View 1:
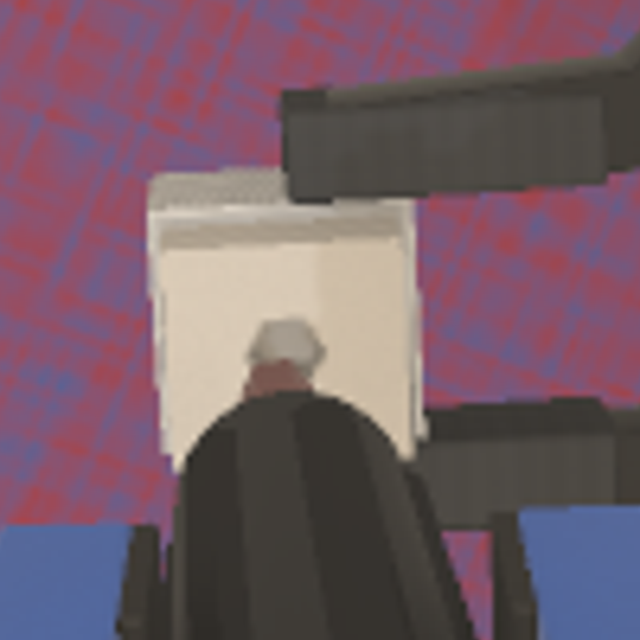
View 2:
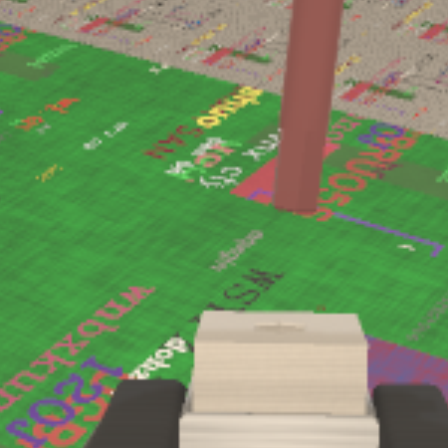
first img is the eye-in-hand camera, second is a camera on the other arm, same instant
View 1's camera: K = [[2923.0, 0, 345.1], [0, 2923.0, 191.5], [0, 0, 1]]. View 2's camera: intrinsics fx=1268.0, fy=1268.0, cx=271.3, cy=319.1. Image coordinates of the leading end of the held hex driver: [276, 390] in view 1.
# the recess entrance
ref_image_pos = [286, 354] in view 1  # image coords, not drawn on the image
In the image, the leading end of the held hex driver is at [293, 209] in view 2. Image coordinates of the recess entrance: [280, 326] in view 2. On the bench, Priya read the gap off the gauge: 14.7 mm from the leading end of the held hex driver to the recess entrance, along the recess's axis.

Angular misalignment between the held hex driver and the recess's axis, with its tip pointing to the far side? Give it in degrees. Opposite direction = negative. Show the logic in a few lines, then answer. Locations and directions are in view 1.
Tip at [276, 390]
50 mm back along its center line: [299, 546]
If it were straight, that would be at [273, 614]
The difference has a component of 66.7 px to the near side
At about 13.8 px/mm, that's 66.7 / 13.8 = 4.8 mm
Its back end leans asin(4.8 / 50) = 6° that way, so its tip points to the far side
=> 6

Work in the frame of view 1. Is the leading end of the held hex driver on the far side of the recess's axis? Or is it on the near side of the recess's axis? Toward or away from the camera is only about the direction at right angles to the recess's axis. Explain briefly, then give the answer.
View 1: tip at [276, 390], recess at [286, 354]
View 2: tip at [293, 209], recess at [280, 326]
Let g be the gap along the axis, d the offset away from view 1's camera, and s the offset to the right in view 1
s ≈ -0.9 mm
In view 1 it looks 3.0 mm out along the axis: 0.29 g + 0.96 d + 0.01 s = 3.0
In view 2 it looks 14.6 mm out along the axis: 0.98 g + 0.01 d - 0.18 s = 14.6
Solving: g = 14.7 mm, d = -1.3 mm
=> Near side

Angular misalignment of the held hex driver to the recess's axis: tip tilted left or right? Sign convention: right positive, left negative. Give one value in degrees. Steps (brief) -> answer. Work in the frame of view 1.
Tip at [276, 390]
50 mm back along its center line: [299, 546]
If it were straight, that would be at [273, 614]
The difference has a component of 26.2 px right
At about 14.7 px/mm, that's 26.2 / 14.7 = 1.8 mm
Its back end leans asin(1.8 / 50) = 2° that way, so its tip points left
=> -2

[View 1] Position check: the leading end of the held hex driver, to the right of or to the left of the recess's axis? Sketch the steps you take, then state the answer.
Tip at [276, 390], recess at [286, 354]
Gap along the axis ≈ 14.7 mm
Pushed straight in, it lands at [276, 340]
Its miss has a component of 10.1 px left
Scale that way ≈ 11.15 px/mm
Offset = 10.1 / 11.15 = 0.9 mm
=> Left
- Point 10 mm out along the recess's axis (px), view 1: [286, 388]
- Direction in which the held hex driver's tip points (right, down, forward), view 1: [-0.06, -0.14, 0.99]
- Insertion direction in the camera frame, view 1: [-0.02, -0.24, 0.97]
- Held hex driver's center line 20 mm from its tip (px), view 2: [313, 46]
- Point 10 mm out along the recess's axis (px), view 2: [281, 247]
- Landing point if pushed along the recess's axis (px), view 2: [291, 325]

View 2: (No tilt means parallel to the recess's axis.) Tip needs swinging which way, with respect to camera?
Toward the camera.

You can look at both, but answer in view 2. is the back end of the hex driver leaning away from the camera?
no
